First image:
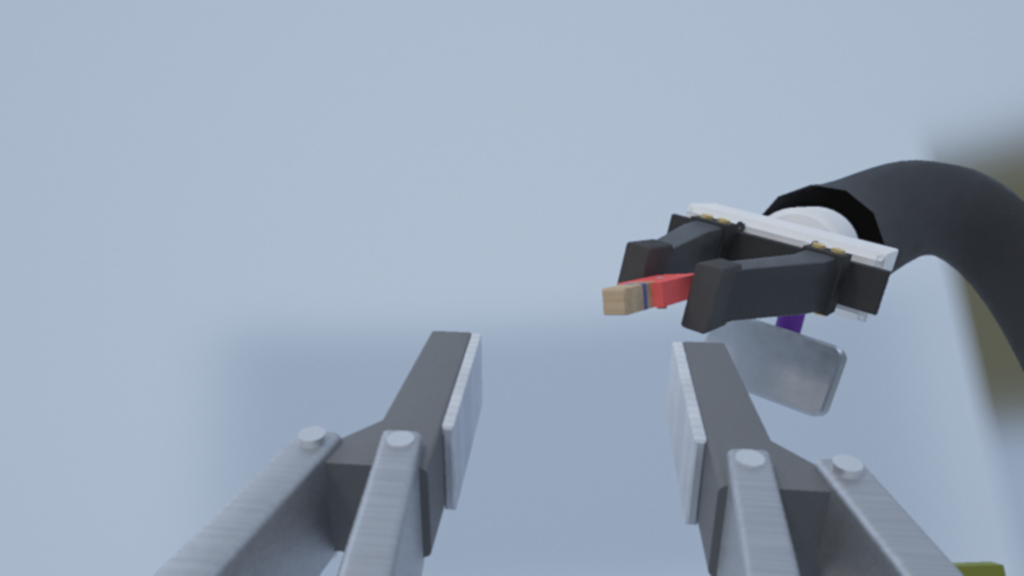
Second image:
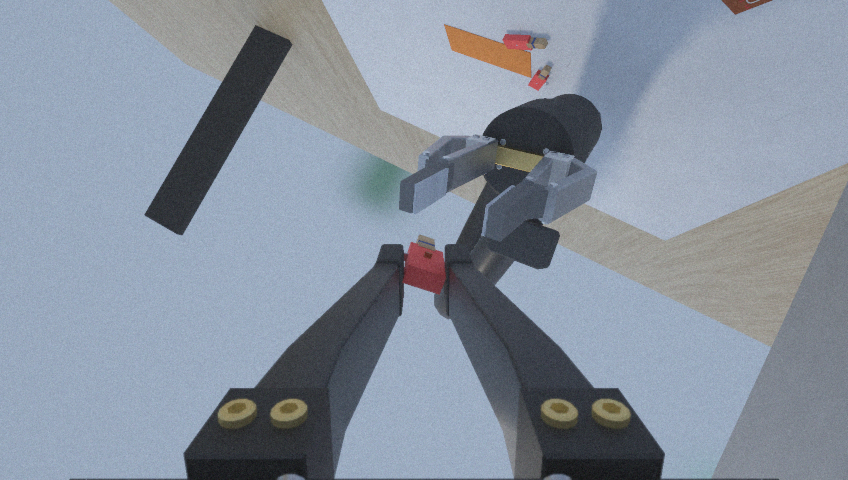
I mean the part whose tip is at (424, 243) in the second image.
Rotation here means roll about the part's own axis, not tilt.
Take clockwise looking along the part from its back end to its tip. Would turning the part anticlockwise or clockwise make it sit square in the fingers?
Anticlockwise
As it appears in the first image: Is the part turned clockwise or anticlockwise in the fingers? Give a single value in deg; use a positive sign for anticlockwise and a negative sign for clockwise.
+18.9
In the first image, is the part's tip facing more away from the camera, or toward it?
Toward
